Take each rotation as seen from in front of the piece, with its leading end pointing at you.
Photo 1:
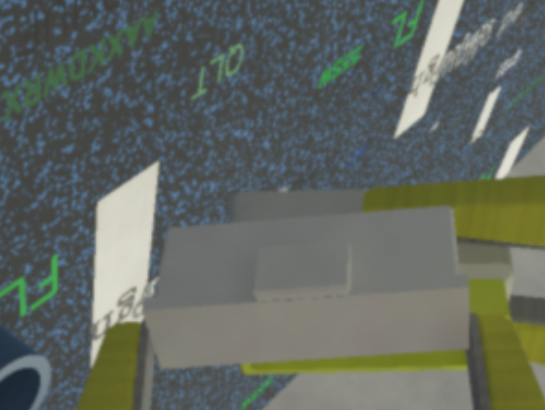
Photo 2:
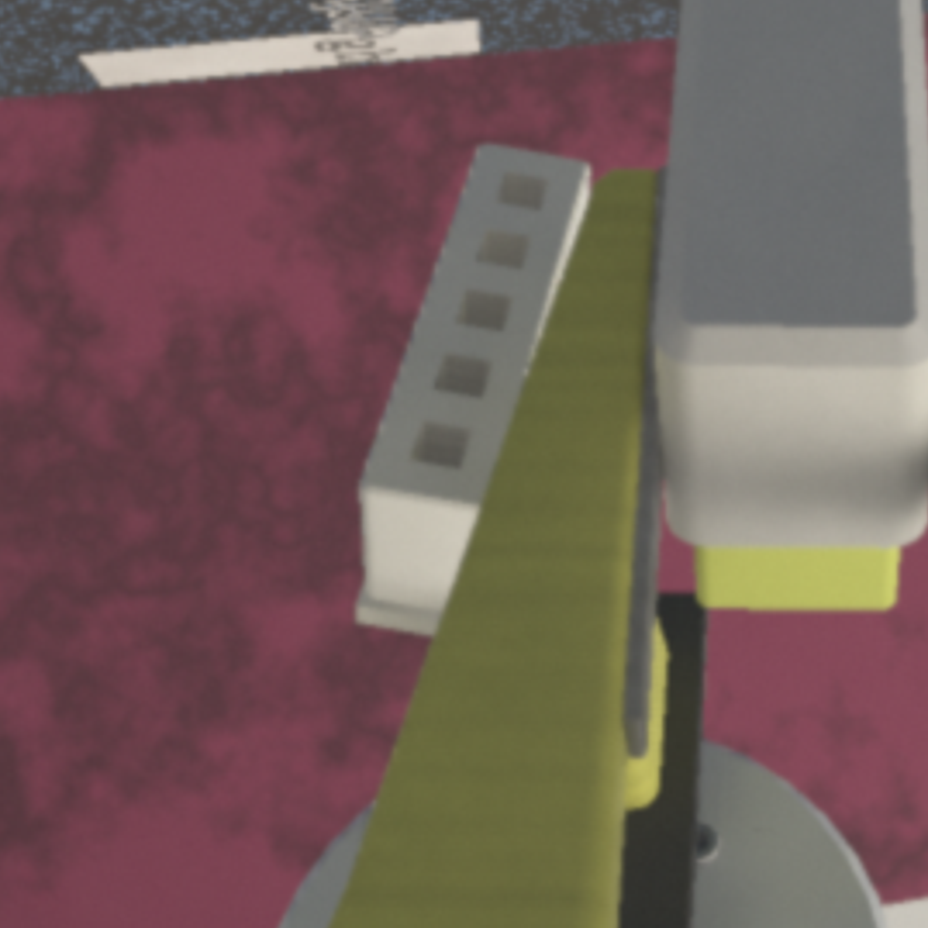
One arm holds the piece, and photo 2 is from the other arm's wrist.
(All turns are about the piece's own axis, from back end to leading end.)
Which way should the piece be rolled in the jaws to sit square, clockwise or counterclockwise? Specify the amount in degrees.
Counterclockwise, 6.2 degrees
